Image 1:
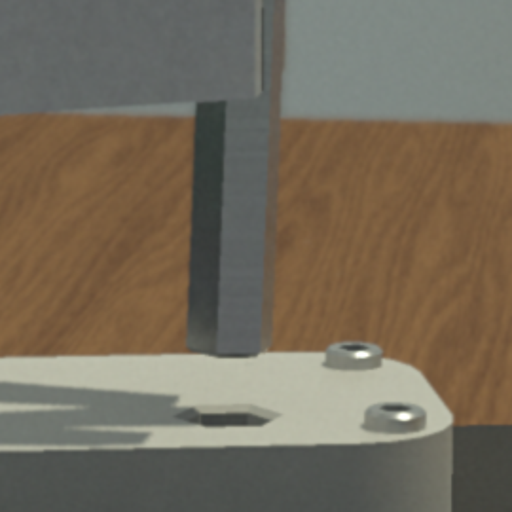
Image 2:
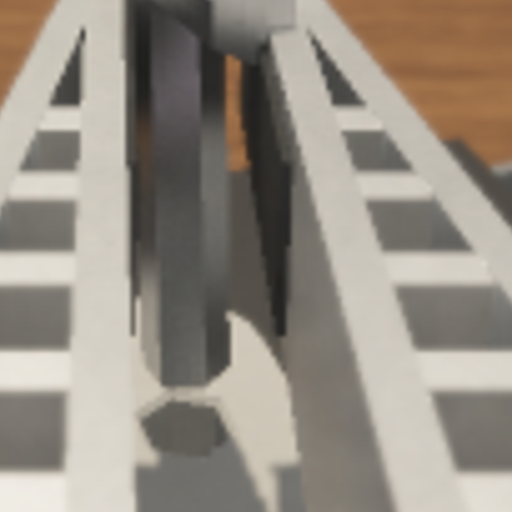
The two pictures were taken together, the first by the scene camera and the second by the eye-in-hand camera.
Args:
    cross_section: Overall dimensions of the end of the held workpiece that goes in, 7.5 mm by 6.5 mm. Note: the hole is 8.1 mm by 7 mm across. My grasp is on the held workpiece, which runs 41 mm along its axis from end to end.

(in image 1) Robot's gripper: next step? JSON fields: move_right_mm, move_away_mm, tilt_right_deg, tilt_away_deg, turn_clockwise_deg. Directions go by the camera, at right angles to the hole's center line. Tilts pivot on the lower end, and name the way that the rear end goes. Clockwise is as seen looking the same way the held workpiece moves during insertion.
{"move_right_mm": 0.0, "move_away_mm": 0.0, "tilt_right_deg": -2, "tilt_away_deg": -2, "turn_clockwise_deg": 8}
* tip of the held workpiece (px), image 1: (228, 351)
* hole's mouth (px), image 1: (228, 415)
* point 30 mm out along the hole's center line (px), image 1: (229, 66)
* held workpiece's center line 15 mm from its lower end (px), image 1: (235, 176)
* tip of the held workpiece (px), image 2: (186, 368)
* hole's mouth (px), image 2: (185, 422)
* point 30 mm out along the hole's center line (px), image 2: (190, 112)
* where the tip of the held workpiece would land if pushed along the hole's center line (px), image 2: (185, 422)
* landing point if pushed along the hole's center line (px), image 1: (228, 415)
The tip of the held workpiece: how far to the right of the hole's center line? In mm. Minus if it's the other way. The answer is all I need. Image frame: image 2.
0.0
